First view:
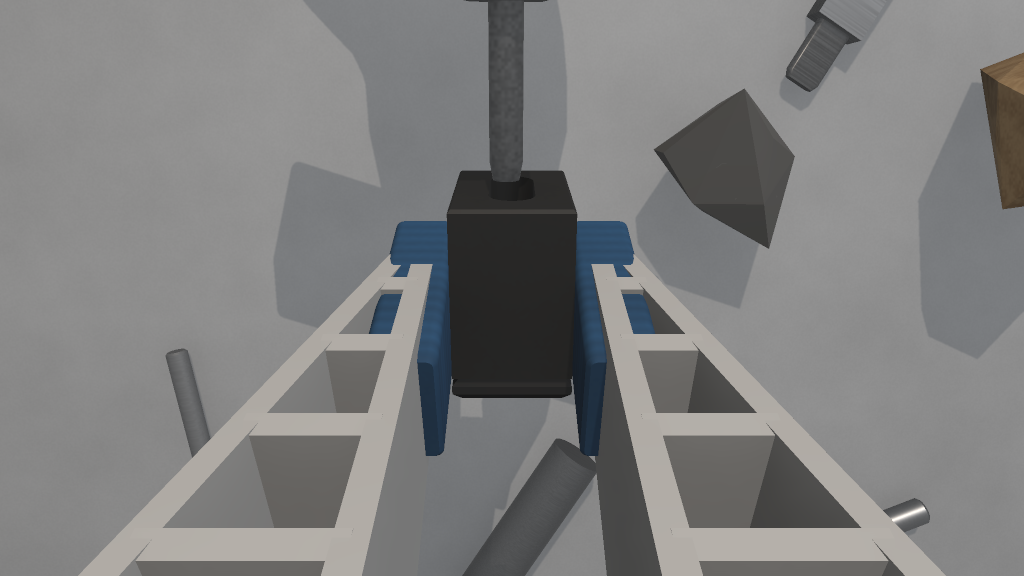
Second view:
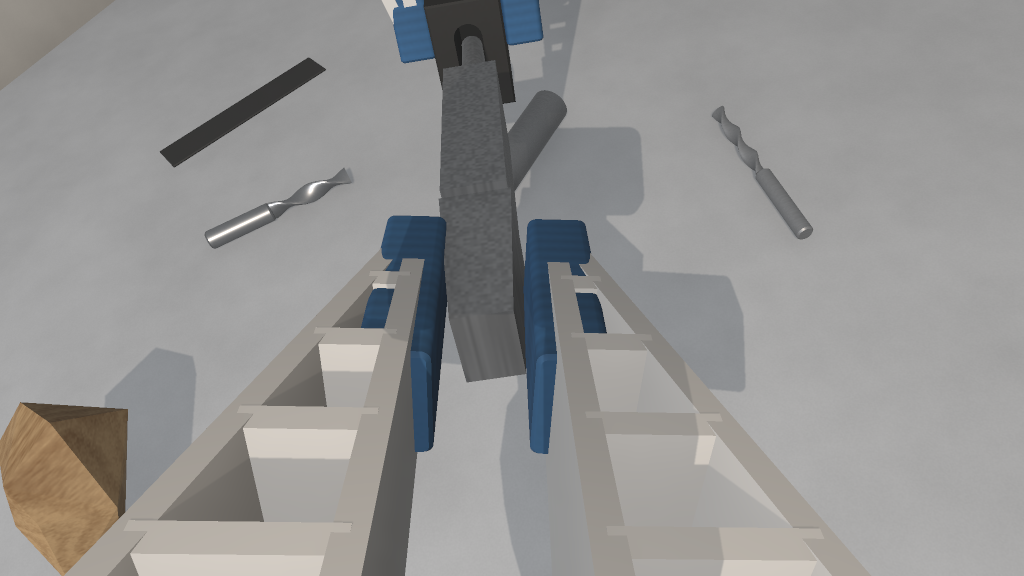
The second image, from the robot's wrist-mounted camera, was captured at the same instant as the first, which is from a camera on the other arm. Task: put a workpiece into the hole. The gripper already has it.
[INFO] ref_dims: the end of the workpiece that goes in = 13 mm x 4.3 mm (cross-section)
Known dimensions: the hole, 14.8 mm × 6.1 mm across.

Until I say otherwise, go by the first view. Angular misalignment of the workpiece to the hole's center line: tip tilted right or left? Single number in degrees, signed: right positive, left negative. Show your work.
Tip at (506, 173)
20 mm back along its center line: (506, 16)
If it were straight, that would be at (506, 16)
The difference has a component of 0.3 px right
At about 7.95 px/mm, that's 0.3 / 7.95 = 0.0 mm
Its back end leans asin(0.0 / 20) = 0° that way
Final answer: 0
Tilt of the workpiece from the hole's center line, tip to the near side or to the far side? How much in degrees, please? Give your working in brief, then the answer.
If it were straight, the workpiece would be seen about 78° from end-on
It's seen about 78° from end-on
Its back end leans 78 - 78 = 0°
Final answer: 0°
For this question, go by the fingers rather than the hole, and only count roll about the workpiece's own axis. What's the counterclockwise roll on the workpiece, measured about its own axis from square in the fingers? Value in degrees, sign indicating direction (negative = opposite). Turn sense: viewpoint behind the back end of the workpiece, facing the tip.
11
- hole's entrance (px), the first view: (512, 187)
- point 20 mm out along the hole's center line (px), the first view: (512, 32)
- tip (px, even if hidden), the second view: (475, 60)
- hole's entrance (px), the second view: (471, 57)
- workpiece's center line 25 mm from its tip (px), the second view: (478, 116)
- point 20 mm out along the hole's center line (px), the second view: (473, 100)
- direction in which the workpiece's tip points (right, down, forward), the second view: [-0.06, -0.66, 0.75]
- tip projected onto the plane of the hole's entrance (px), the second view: (475, 56)
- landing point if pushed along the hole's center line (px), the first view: (506, 187)
